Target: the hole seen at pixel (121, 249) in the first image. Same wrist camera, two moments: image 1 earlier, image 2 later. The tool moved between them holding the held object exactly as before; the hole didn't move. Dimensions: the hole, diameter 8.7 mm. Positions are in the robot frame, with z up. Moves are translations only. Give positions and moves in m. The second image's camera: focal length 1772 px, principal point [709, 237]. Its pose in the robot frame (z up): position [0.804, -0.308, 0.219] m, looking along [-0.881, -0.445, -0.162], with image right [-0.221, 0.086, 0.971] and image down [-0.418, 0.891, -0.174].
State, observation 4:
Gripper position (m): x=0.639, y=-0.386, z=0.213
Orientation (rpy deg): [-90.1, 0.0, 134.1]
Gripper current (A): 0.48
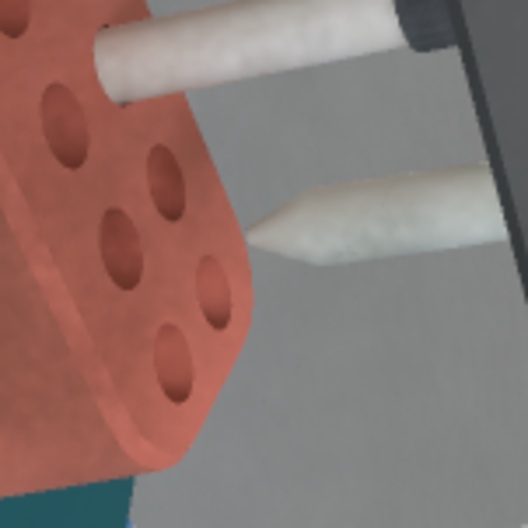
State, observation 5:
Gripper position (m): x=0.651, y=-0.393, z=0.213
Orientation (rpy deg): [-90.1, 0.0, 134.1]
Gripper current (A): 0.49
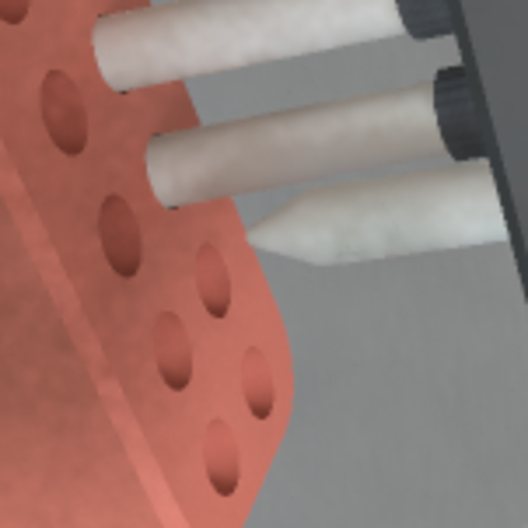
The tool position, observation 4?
x=0.639, y=-0.386, z=0.213

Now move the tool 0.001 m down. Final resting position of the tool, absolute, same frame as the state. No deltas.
x=0.651, y=-0.393, z=0.212
